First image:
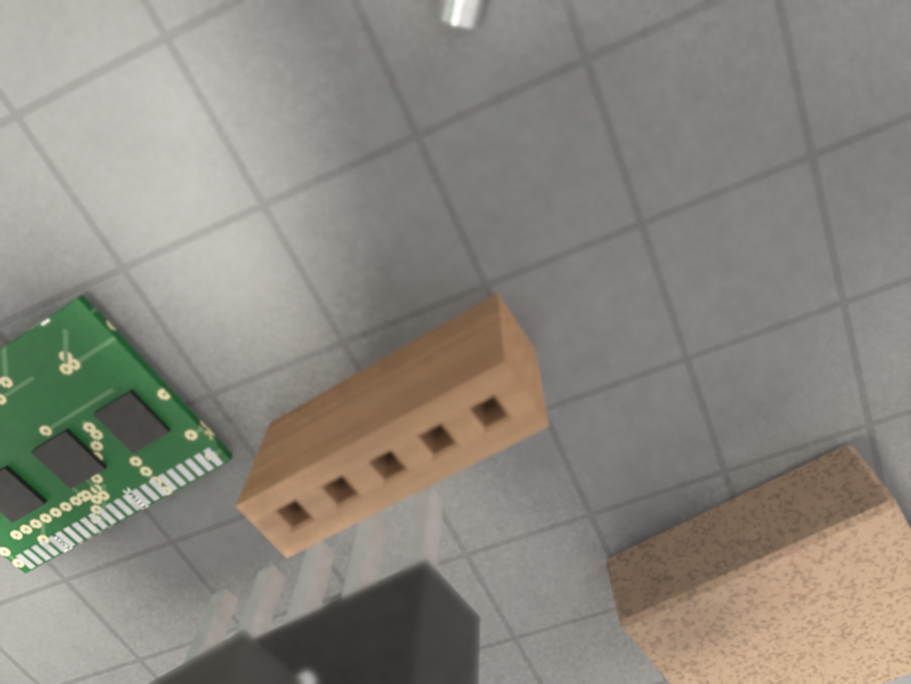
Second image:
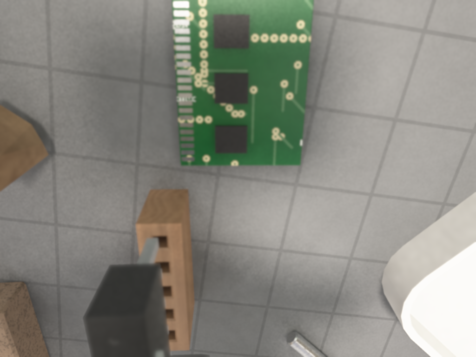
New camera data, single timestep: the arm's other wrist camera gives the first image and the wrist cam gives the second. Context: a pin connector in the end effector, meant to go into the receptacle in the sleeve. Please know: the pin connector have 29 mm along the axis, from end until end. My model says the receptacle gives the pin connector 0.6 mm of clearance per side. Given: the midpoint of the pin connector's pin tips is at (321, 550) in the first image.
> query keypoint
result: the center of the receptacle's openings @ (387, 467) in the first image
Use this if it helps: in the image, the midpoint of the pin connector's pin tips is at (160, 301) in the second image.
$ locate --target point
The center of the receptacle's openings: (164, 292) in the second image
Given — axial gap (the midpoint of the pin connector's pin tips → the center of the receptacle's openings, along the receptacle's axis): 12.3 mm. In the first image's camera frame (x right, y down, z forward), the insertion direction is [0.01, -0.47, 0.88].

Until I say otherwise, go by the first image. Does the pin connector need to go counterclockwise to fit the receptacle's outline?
No

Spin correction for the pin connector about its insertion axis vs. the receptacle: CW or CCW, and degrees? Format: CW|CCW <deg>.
CW 2

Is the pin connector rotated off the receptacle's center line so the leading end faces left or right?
Right

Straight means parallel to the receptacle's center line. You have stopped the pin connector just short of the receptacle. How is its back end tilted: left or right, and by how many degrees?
Left, 2°

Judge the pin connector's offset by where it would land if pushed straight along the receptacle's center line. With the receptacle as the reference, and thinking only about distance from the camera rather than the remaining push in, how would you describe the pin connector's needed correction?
Closer to the camera

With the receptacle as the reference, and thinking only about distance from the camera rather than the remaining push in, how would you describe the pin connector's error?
Further from the camera than the target

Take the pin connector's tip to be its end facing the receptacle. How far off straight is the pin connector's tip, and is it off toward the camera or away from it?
2°, toward the camera

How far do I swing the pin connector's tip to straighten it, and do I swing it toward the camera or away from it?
2°, away from the camera

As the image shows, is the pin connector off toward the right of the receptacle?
No
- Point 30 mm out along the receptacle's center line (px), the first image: (359, 657)
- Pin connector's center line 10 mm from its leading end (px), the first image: (302, 618)
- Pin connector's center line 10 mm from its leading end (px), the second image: (152, 332)
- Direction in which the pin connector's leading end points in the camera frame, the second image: [-0.03, -0.35, 0.94]
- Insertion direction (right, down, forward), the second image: [-0.03, -0.40, 0.92]
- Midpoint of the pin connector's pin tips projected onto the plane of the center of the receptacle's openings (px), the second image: (167, 269)
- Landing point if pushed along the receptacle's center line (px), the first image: (336, 485)
